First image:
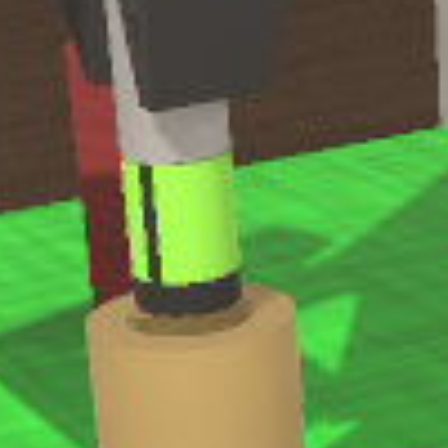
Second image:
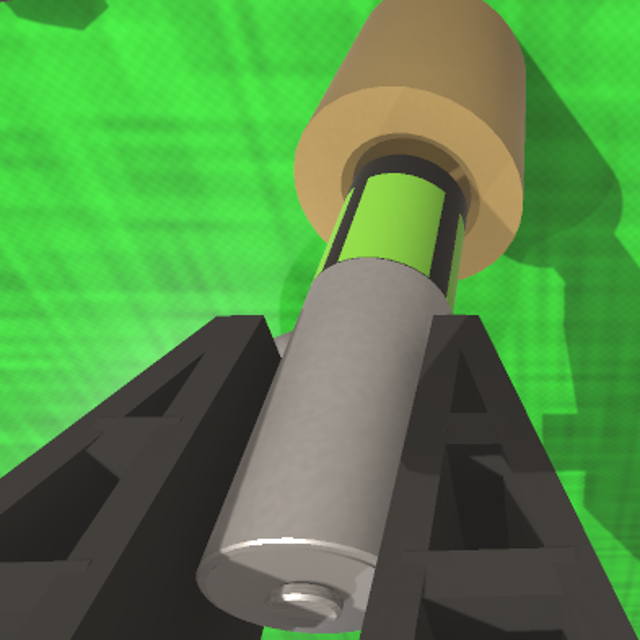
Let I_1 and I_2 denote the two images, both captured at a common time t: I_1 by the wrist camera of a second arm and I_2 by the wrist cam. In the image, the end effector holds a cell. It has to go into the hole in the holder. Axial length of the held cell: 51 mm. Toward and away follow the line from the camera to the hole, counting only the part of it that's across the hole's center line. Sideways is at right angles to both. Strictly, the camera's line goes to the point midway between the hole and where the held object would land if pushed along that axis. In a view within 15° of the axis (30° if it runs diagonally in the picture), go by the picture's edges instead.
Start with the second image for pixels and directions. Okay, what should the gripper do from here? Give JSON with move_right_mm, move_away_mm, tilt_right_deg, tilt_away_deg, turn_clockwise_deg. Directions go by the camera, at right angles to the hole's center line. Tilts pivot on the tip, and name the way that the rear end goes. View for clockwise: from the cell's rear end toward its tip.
{"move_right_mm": 0.0, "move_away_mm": 0.0, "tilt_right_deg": 0, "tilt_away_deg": 0, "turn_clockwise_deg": 0}
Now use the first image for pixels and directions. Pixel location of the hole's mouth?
x=190, y=315
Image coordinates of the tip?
x=188, y=301
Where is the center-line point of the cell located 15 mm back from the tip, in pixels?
x=179, y=191
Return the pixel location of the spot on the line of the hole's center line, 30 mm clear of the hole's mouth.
x=170, y=92
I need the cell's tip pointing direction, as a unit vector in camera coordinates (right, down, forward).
[0.08, 0.90, 0.42]
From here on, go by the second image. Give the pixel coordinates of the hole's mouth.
x=411, y=197
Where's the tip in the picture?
x=409, y=205
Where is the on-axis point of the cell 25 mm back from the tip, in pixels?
x=373, y=345
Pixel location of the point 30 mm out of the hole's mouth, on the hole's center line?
x=367, y=367
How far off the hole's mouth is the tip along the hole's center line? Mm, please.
2.0 mm
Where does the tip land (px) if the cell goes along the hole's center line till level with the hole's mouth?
x=411, y=197
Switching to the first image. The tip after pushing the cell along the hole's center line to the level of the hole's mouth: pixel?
x=190, y=315
